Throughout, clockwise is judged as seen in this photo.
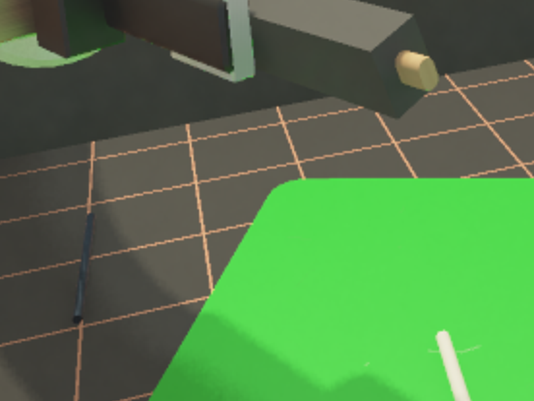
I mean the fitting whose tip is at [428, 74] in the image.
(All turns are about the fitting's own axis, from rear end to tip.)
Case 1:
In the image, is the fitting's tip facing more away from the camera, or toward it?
toward
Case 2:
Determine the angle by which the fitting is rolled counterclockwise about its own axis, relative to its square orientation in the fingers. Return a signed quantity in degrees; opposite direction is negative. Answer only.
+20
